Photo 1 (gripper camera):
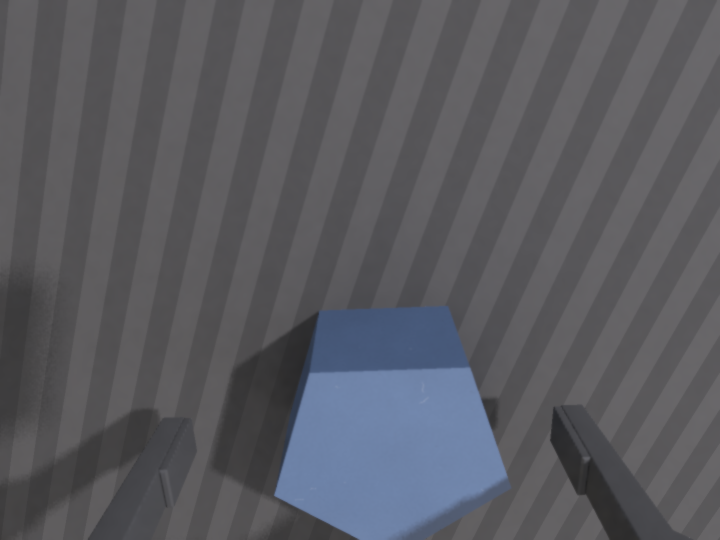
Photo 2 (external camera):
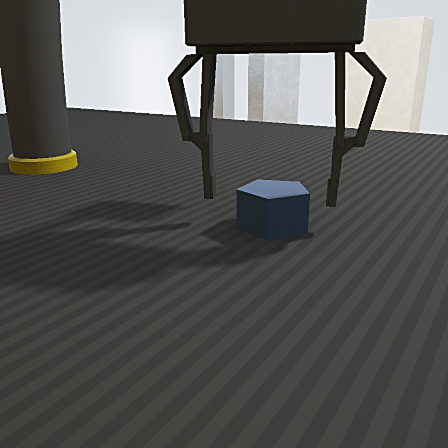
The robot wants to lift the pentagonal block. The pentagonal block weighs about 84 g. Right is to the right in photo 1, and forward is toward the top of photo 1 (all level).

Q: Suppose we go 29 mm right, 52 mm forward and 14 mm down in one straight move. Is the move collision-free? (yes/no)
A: yes
